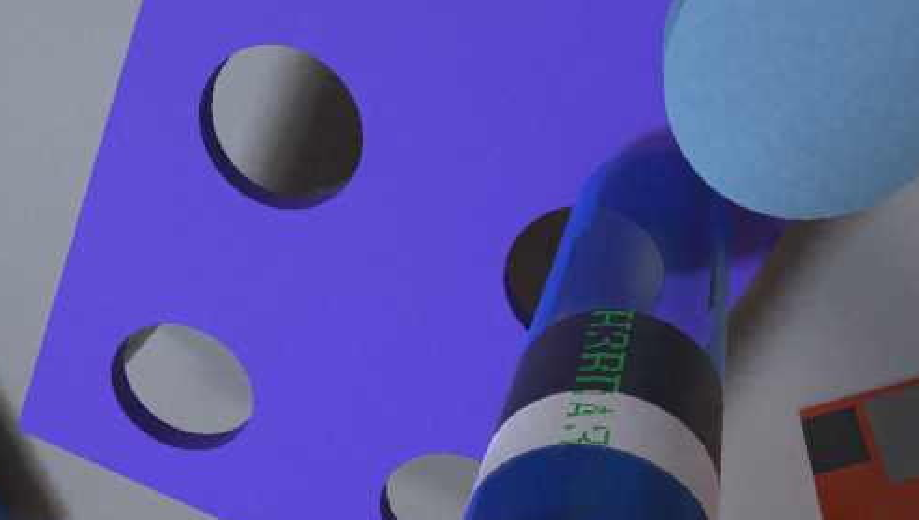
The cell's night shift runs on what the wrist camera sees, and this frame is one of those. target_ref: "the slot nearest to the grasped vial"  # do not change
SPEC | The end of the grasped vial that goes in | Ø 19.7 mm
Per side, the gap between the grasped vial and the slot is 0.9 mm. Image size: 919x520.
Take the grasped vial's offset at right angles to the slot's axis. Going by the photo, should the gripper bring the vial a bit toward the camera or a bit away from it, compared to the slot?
A bit away from the camera, 10.5 mm.
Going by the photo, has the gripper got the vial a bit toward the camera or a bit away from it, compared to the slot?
A bit toward the camera, 10.5 mm.
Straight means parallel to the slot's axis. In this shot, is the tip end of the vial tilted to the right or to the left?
It's tilted to the right.
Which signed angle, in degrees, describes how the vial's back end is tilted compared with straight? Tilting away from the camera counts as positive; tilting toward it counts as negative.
+3°
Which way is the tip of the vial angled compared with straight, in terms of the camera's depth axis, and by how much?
Toward the camera, 3°
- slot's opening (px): (583, 281)
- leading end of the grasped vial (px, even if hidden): (651, 222)
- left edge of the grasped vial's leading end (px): (581, 216)
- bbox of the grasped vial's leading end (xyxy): [581, 154, 723, 285]
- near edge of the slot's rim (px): (587, 205)
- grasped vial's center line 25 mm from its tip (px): (632, 316)
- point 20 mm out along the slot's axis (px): (574, 350)
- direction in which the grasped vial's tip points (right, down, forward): [0.19, -0.53, 0.83]
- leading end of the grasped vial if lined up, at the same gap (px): (581, 294)
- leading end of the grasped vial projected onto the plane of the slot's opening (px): (651, 210)
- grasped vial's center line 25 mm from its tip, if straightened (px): (651, 308)
